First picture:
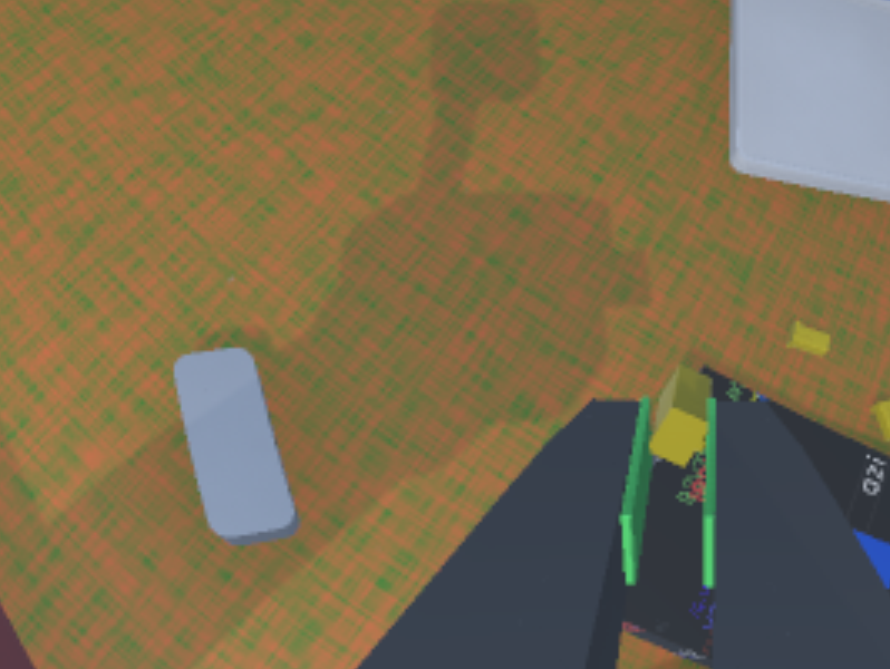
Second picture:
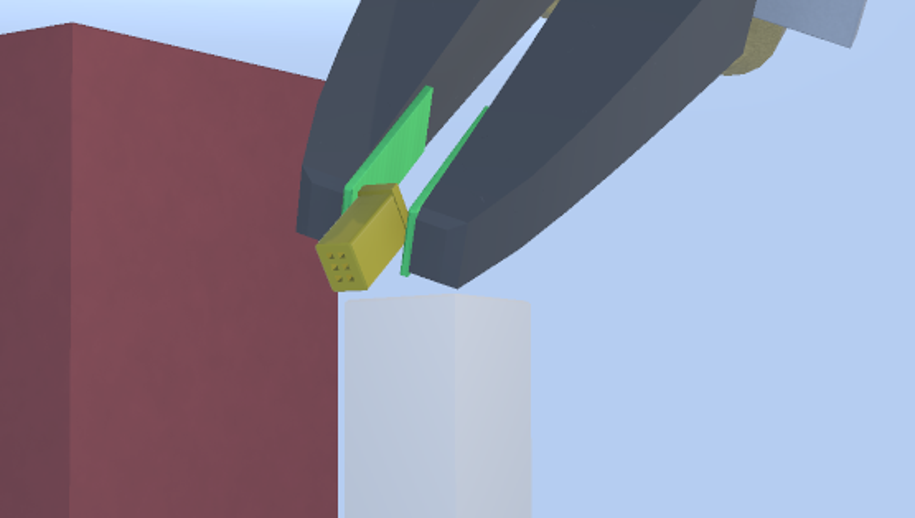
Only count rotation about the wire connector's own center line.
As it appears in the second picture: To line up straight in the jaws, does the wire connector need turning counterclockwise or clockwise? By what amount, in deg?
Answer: 27° clockwise

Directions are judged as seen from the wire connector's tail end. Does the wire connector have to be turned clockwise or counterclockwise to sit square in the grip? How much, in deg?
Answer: 27° counterclockwise

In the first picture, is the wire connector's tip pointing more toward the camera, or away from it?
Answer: Away

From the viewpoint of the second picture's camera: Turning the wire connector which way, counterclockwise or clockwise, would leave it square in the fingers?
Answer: Clockwise

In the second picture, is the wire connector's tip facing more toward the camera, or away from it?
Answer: Toward
